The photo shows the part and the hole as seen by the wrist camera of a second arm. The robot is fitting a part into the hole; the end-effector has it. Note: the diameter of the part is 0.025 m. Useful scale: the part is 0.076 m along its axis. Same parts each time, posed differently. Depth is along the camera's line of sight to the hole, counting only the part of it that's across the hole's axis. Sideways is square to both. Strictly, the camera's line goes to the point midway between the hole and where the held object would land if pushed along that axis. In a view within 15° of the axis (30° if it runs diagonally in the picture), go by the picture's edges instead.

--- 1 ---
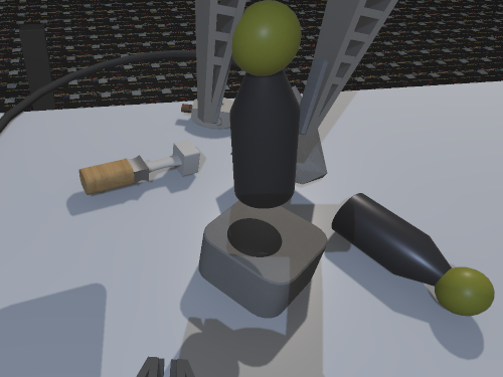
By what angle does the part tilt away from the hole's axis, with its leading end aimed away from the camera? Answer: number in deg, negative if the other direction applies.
5

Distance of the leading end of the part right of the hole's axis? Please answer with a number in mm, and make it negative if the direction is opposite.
-1.4
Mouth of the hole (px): [254, 236]

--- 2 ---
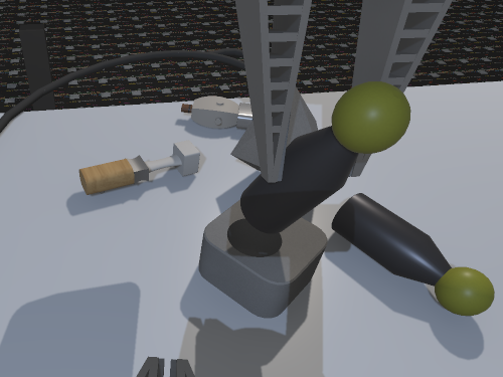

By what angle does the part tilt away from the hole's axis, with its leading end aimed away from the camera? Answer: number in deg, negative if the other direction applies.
14

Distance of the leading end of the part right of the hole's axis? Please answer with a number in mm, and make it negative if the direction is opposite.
1.2
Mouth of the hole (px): [254, 236]

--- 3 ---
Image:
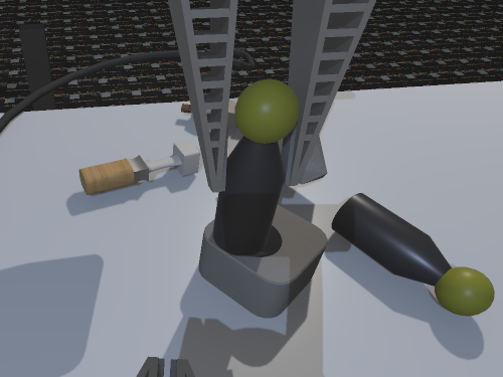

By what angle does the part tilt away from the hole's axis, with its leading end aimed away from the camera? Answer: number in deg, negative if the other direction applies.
1

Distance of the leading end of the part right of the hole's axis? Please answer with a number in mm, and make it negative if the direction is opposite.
-6.6
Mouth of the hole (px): [254, 236]

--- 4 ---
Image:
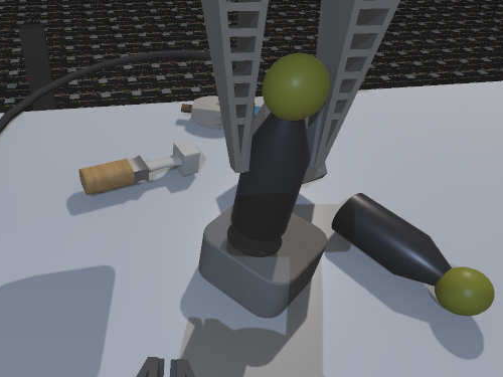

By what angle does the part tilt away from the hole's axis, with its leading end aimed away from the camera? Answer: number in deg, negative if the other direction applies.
0

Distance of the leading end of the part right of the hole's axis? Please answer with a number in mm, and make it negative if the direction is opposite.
0.0
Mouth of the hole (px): [254, 236]

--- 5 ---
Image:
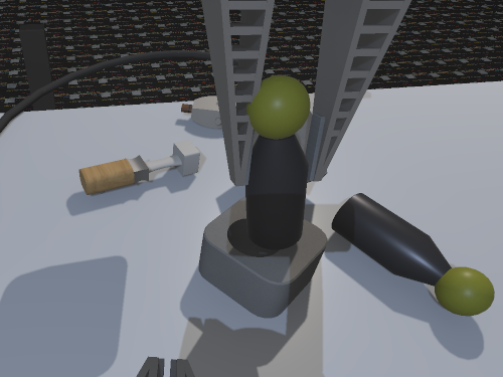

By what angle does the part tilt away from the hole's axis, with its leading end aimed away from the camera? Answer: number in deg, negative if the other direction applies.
5

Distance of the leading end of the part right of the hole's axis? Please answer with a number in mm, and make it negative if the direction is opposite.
7.8
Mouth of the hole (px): [254, 236]

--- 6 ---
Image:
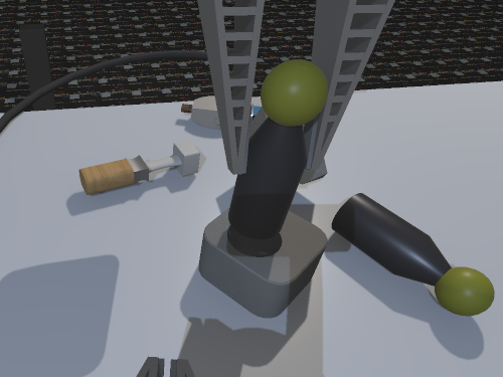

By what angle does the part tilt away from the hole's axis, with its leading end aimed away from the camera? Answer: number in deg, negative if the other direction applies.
3

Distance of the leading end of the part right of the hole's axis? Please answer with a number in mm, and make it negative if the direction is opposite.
-1.7
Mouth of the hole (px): [254, 236]

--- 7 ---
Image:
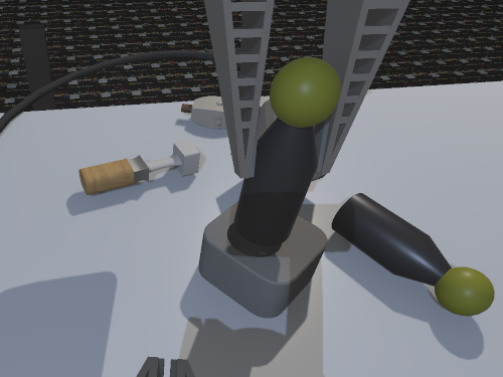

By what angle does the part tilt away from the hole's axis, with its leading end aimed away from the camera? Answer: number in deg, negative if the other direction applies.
2

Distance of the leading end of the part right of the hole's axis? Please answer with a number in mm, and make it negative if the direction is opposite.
1.9
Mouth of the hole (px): [254, 236]

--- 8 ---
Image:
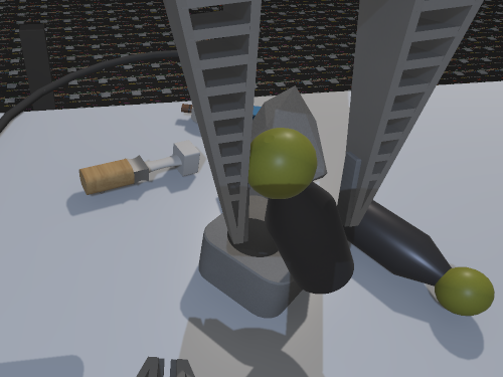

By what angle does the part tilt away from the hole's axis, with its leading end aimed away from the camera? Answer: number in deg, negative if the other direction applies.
19

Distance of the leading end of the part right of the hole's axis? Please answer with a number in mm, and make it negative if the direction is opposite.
31.0
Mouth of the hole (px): [254, 236]
